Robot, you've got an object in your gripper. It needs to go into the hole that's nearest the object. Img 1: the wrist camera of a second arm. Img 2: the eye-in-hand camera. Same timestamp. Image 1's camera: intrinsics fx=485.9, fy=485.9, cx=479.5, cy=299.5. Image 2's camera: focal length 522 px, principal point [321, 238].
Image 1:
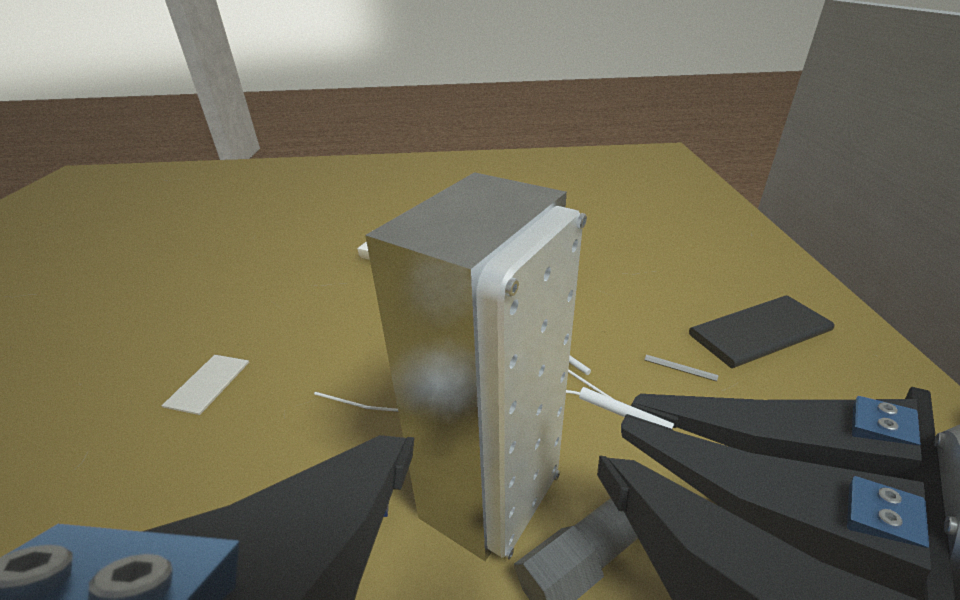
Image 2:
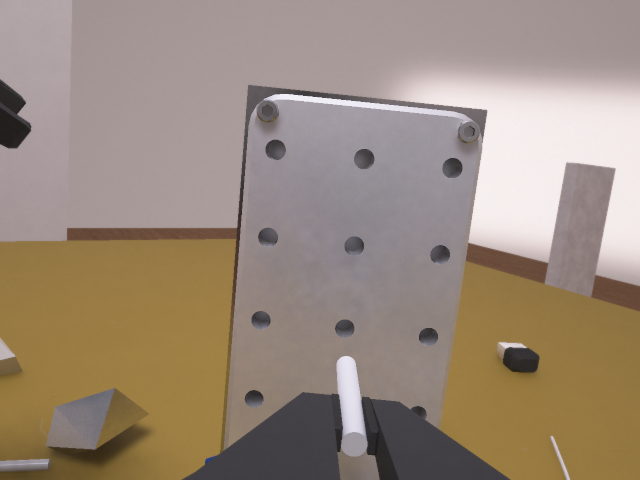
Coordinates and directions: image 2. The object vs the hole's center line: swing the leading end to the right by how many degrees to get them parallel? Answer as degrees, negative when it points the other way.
0

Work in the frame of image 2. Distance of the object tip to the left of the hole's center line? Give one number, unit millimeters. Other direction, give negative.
1

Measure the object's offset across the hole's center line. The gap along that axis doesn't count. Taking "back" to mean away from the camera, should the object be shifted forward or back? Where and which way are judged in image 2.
forward

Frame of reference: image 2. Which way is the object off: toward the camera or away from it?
Away from the camera, 3 mm.

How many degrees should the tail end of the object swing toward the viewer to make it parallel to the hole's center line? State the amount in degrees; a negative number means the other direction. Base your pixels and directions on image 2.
0
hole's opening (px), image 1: [541, 370]
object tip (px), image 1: [581, 392]
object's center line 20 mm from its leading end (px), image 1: [626, 411]
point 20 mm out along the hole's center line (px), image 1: [582, 387]
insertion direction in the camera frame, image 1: [-0.84, -0.30, 0.46]
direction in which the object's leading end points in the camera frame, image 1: [-0.84, -0.30, 0.46]
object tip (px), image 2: [346, 365]
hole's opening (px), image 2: [344, 328]
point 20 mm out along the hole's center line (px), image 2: [347, 353]
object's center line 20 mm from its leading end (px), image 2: [349, 399]
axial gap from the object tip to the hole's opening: 20 mm
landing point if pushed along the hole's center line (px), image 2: [343, 339]
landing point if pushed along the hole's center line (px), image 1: [541, 376]

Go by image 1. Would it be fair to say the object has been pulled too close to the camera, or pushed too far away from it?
pushed

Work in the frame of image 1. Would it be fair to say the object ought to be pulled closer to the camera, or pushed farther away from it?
pulled
